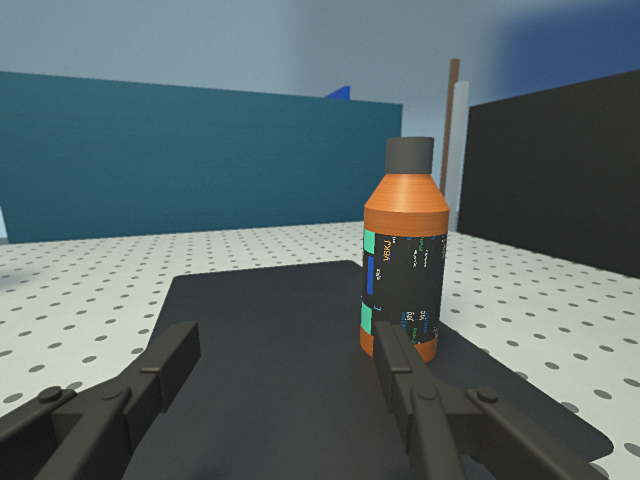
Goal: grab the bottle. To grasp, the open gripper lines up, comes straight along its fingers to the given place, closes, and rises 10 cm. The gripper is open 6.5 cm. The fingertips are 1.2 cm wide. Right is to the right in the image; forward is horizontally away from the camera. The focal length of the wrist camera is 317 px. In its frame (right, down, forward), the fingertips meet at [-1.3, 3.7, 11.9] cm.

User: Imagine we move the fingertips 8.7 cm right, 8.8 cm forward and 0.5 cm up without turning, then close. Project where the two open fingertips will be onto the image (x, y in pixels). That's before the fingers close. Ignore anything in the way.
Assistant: [385, 259] and [486, 260]

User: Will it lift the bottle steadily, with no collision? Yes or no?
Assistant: No

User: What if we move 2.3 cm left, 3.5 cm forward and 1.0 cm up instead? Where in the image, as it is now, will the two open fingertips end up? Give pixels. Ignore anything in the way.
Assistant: [176, 282] and [313, 282]

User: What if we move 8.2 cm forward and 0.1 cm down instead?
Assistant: [248, 271] and [352, 271]
